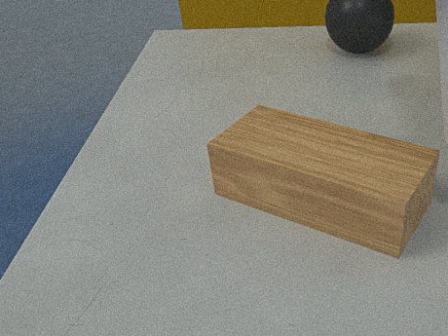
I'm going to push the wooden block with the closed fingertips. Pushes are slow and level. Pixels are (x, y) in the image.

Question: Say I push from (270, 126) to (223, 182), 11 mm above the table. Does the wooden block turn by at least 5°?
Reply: Yes
